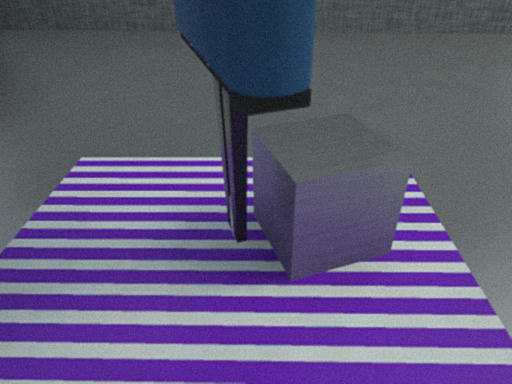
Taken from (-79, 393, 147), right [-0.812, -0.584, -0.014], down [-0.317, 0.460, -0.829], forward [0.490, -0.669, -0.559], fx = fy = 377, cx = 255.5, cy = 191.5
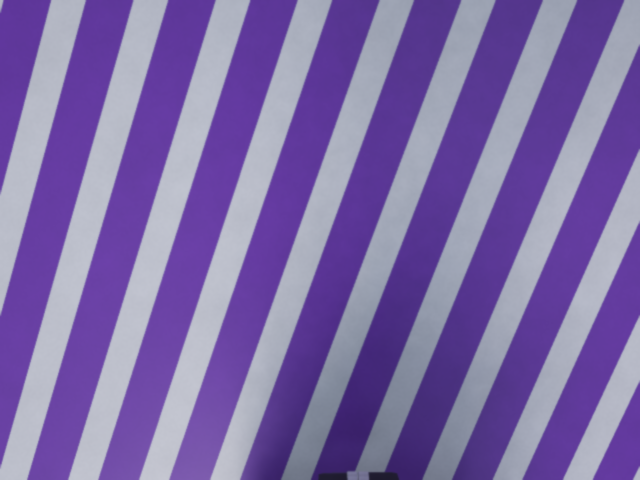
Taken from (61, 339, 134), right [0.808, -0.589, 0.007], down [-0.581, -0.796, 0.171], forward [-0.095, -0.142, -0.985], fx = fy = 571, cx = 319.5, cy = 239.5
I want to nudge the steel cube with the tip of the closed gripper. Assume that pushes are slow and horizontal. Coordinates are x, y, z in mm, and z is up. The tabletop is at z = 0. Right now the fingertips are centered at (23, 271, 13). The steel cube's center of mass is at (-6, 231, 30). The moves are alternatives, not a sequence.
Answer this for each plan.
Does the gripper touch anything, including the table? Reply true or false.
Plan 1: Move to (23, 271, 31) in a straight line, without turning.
false
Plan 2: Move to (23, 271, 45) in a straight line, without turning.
false
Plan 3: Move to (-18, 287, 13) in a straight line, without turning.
false
